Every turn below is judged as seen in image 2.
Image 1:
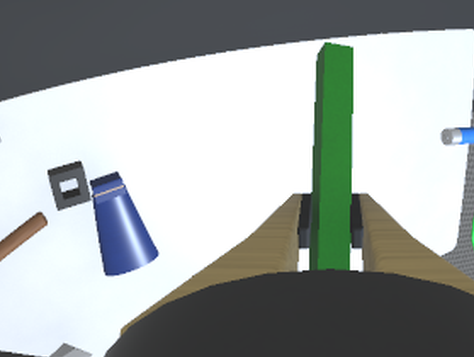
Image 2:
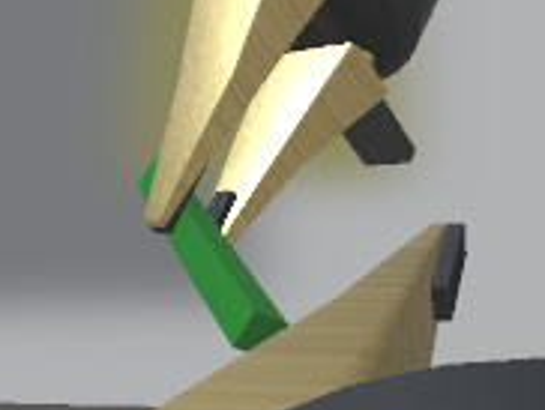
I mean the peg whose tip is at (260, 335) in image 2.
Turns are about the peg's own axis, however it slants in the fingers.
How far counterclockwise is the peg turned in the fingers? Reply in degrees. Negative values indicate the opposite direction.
18

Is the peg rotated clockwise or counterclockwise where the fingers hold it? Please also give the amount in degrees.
Counterclockwise, 18°

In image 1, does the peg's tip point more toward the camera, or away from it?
Away
